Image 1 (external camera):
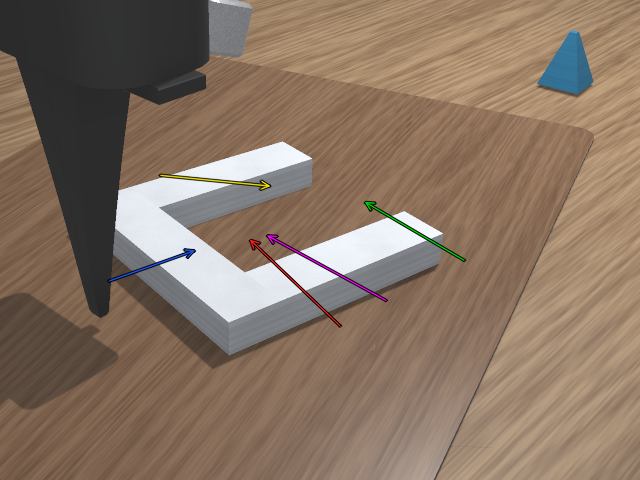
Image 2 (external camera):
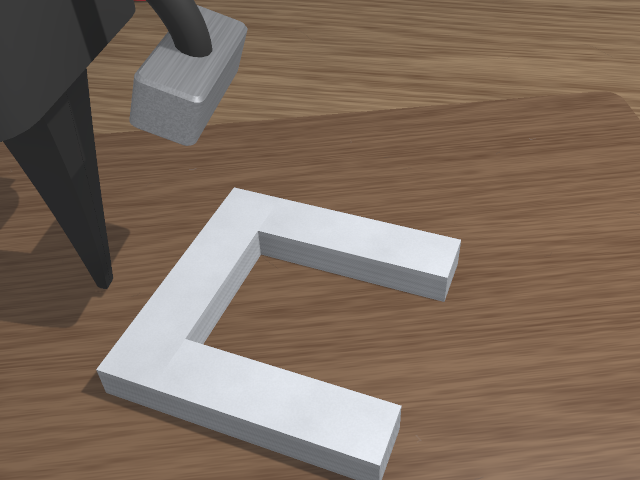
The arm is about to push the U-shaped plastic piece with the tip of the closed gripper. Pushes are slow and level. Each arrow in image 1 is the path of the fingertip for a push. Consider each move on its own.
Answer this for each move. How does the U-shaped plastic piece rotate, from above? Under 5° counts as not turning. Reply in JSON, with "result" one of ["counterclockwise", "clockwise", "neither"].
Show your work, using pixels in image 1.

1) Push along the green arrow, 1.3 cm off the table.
Center of mass: (241, 238)
Path: (464, 260) to (365, 202)
Looking along the push, its line passes 7.3 cm right of the center of mass.
Pushing on the right turns it counterclockwise.
Answer: {"result": "counterclockwise"}

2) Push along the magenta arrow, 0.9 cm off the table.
Center of mass: (241, 238)
Path: (386, 300) to (268, 236)
Looking along the push, its line passes 1.2 cm right of the center of mass.
Pushing on the right turns it counterclockwise.
Answer: {"result": "counterclockwise"}
